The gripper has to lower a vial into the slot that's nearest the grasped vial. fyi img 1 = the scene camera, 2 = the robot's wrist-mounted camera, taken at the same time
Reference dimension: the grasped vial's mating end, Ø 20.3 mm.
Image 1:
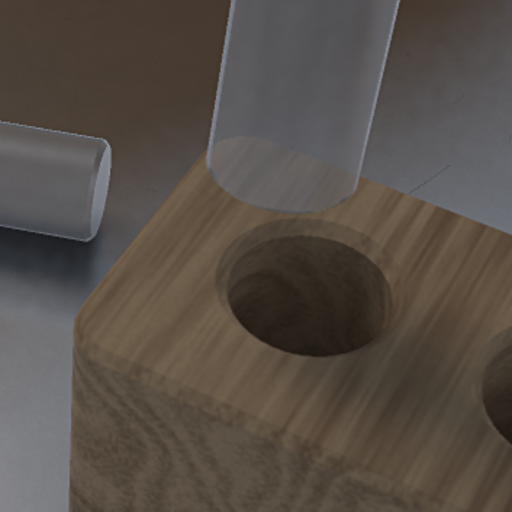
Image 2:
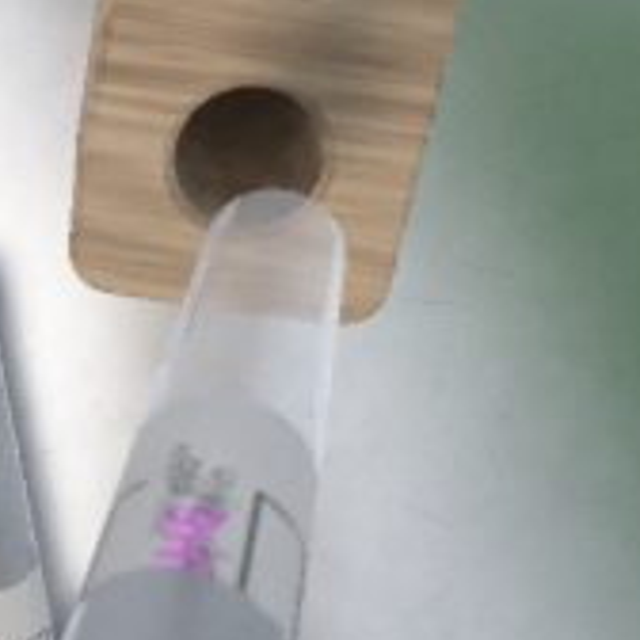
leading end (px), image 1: (280, 175)
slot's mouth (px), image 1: (311, 285)
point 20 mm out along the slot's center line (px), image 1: (330, 182)
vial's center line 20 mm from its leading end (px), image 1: (307, 39)
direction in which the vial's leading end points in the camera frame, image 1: [-0.08, 0.77, 0.64]
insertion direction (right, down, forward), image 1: [-0.02, 0.64, 0.77]
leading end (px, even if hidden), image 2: (275, 251)
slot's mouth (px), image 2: (249, 161)
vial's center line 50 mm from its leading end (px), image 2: (234, 423)
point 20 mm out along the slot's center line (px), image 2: (262, 208)
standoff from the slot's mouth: 2.08 cm
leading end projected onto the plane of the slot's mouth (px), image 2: (261, 199)
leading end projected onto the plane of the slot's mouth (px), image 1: (263, 283)
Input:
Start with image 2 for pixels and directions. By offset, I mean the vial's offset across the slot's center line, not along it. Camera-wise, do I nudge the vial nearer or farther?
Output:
nearer
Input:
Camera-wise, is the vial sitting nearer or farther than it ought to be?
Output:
farther
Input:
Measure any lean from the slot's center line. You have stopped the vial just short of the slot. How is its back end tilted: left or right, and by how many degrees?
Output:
Left, 11°
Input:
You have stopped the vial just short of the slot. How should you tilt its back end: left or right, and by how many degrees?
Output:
Right, 11°
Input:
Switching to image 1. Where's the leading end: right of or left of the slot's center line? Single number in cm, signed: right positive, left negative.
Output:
-0.67
